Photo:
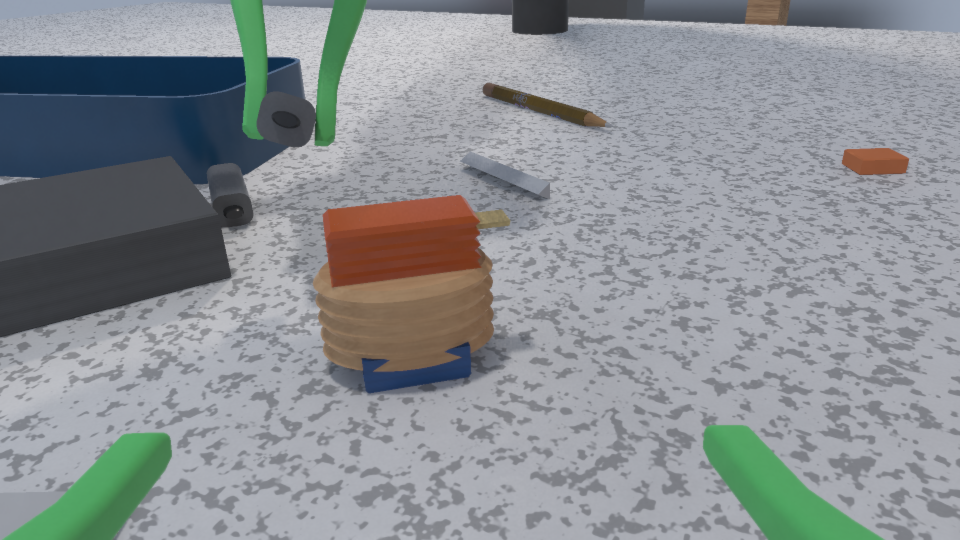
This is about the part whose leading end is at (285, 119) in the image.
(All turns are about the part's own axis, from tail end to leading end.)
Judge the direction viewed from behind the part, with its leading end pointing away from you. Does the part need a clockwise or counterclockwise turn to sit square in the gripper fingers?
clockwise
